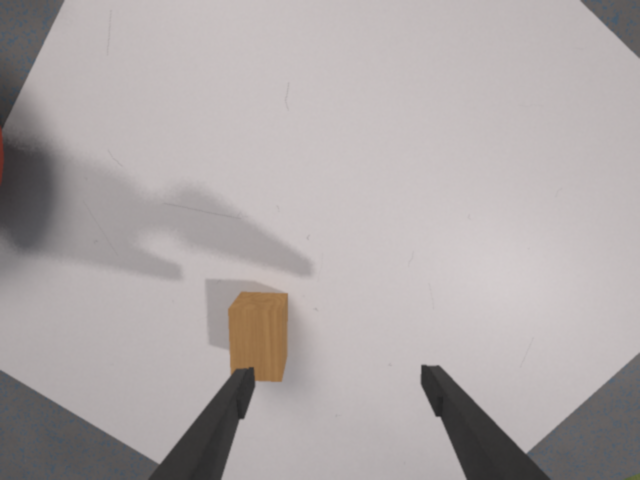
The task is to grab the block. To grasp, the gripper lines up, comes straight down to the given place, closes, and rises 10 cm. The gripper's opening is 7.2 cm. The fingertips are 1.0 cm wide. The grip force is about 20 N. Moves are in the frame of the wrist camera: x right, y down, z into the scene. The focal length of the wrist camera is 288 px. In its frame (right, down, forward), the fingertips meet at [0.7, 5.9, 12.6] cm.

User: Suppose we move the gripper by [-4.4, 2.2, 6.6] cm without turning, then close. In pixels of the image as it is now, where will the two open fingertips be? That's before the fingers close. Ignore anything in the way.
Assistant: [212, 362] and [319, 360]

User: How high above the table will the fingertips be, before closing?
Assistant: 1.1 cm

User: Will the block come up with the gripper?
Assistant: Yes.

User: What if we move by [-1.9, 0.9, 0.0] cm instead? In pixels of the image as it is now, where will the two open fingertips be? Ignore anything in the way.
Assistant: [211, 396] and [375, 394]

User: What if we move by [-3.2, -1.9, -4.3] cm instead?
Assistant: [110, 380] and [359, 376]

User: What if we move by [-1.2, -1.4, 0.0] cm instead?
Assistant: [228, 345] and [393, 342]
